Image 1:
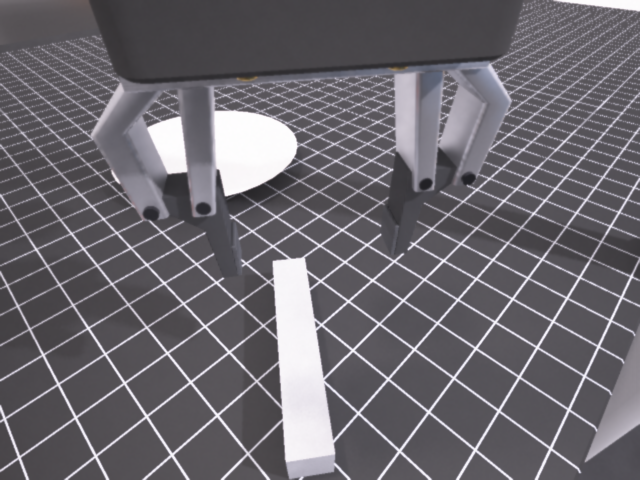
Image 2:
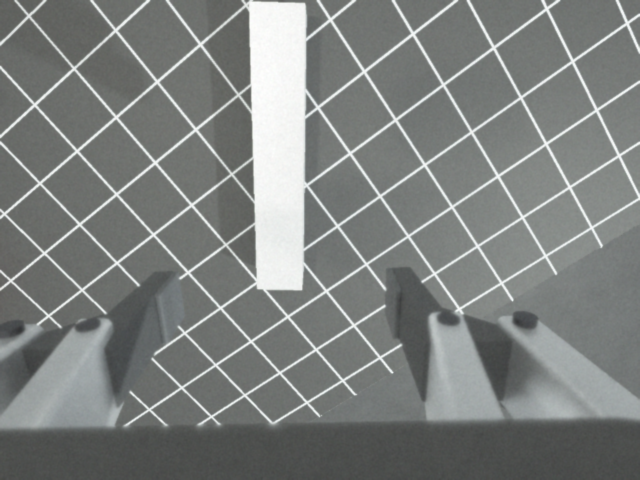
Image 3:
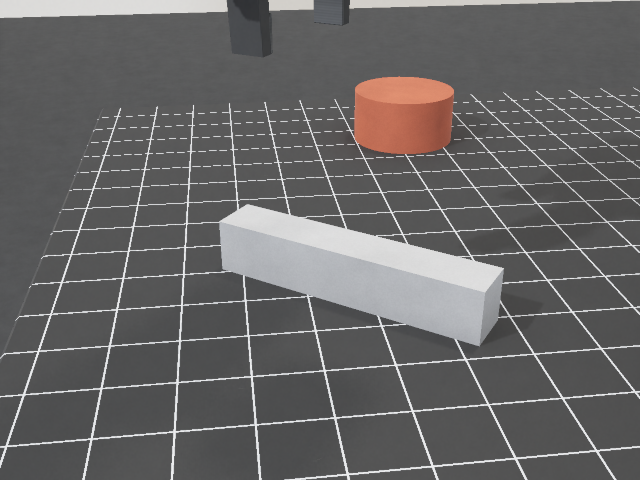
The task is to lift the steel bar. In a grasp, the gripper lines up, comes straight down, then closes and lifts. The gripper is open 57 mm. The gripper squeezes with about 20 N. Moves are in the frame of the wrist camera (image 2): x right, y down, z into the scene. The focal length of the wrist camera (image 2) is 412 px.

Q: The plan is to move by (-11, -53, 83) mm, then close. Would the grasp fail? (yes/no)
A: no

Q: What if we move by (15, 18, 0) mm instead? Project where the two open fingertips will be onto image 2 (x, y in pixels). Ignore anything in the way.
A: (236, 358) and (438, 355)

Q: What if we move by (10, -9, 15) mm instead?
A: (229, 260) and (408, 257)

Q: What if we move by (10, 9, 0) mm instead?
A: (219, 325) and (422, 322)

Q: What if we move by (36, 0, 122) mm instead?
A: (314, 266) and (413, 264)

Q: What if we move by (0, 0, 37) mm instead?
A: (215, 280) and (369, 278)

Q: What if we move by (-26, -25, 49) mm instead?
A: (157, 215) and (300, 213)

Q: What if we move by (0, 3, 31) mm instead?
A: (211, 291) and (371, 288)

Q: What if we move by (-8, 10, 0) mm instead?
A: (154, 329) and (357, 326)
